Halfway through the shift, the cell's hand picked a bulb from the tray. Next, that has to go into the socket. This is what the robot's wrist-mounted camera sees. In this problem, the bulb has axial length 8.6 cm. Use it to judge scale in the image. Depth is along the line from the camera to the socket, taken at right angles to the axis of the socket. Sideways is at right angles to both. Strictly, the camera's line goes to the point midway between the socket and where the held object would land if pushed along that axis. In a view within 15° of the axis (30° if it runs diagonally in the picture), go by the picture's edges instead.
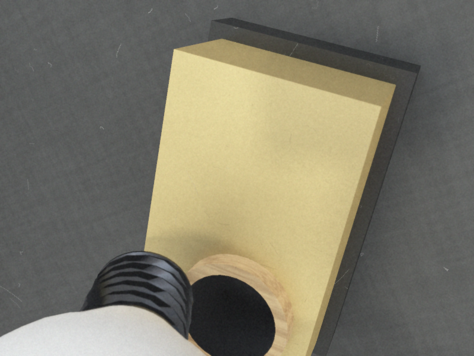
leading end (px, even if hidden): (143, 293)
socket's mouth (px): (227, 320)
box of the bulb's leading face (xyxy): [97, 252, 189, 331]
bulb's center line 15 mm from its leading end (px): (133, 327)
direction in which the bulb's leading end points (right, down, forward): [0.00, -0.34, 0.94]
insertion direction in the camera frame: [0.36, -0.30, 0.88]
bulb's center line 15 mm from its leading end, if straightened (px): (111, 324)
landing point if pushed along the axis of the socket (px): (164, 273)

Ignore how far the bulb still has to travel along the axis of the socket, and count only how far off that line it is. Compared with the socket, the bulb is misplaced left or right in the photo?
Left

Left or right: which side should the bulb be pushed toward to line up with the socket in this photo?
right

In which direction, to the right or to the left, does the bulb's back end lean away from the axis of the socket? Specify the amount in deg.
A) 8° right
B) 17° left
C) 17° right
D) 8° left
C

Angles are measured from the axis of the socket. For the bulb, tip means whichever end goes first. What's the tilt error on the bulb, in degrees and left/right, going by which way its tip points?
17° left
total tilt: 21°
